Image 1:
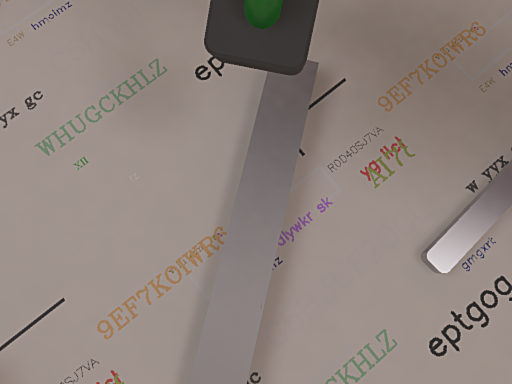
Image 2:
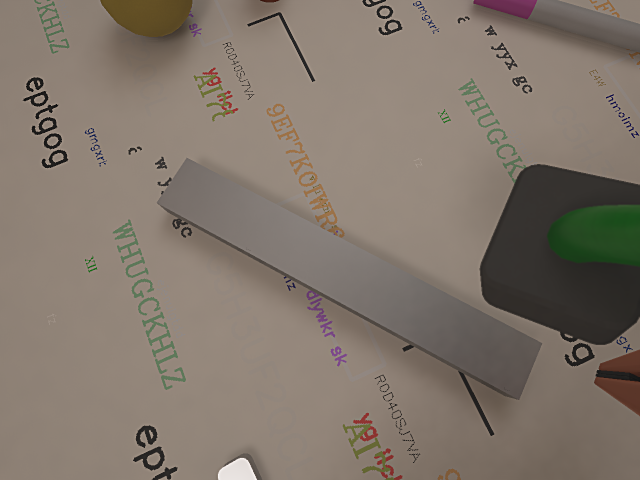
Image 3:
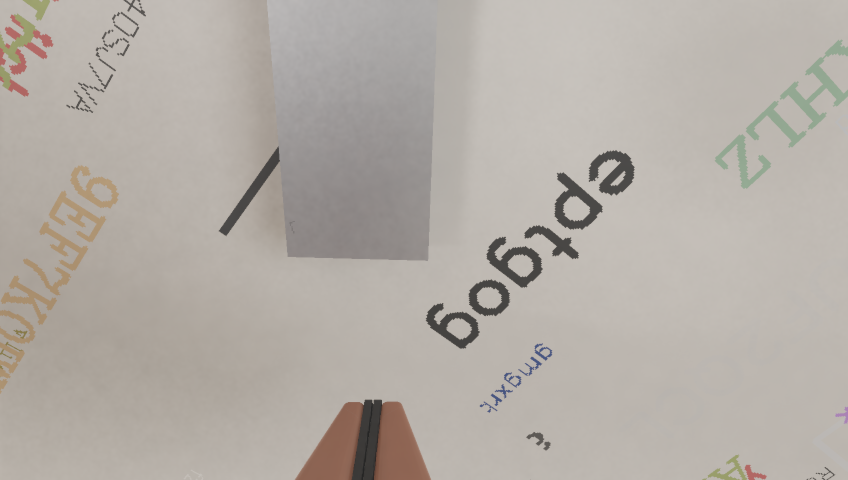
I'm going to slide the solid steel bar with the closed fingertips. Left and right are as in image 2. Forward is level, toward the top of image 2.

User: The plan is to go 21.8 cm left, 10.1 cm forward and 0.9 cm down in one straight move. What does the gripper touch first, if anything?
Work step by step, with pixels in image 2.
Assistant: Path of the gripper's tip: [610, 380] to [164, 184]
Height above the table: 5.6 cm to 4.7 cm
Nothing is in the way.
Answer: Nothing
